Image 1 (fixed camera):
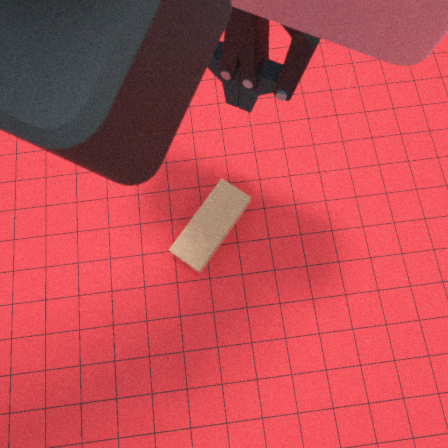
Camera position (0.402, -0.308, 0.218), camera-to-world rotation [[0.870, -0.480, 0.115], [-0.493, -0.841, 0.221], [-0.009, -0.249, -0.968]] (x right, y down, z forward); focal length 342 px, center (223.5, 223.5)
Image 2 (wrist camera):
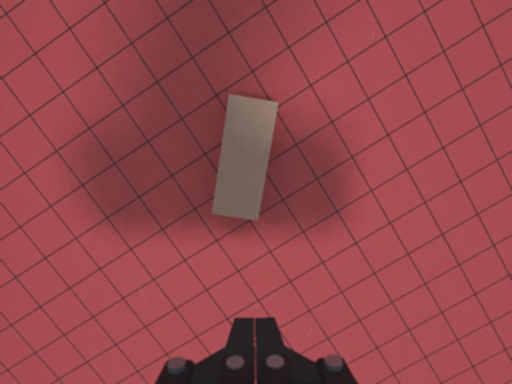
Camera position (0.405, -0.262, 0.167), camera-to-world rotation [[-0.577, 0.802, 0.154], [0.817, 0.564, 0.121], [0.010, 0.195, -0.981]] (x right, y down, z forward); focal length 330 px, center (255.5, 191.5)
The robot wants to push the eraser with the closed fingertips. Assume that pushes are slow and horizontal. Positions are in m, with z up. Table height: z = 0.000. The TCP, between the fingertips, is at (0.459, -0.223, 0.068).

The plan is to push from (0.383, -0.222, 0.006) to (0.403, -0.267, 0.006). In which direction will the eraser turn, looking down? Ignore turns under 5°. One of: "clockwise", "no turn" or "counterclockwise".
counterclockwise
